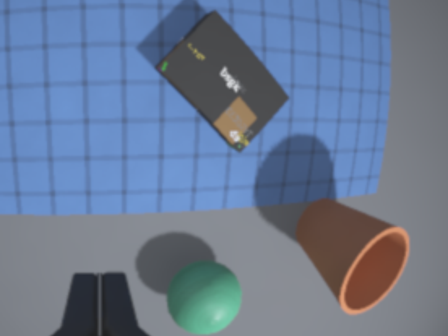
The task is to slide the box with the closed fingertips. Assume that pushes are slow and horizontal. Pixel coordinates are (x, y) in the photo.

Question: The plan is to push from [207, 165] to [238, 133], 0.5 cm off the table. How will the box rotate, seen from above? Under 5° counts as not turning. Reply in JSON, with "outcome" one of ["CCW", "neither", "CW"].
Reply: {"outcome": "CCW"}
